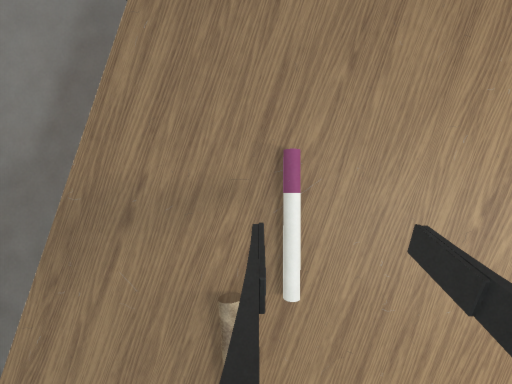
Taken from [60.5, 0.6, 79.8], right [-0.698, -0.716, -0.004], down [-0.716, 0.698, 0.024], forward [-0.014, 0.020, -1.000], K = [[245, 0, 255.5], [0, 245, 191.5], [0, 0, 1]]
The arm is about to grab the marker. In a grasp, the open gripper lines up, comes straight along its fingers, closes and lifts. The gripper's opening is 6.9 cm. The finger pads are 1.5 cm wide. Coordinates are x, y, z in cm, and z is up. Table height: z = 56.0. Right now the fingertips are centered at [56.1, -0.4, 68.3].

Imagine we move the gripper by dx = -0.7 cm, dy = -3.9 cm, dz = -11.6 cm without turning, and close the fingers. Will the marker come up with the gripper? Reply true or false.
false

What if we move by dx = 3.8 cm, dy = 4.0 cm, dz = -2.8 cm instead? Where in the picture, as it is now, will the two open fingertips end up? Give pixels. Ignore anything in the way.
[167, 227] and [285, 228]

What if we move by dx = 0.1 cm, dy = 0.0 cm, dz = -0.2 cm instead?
[261, 233] and [405, 235]

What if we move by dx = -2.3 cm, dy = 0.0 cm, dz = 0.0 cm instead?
[296, 270] and [443, 272]

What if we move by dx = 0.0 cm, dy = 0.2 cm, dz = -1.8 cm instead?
[259, 231] and [386, 232]
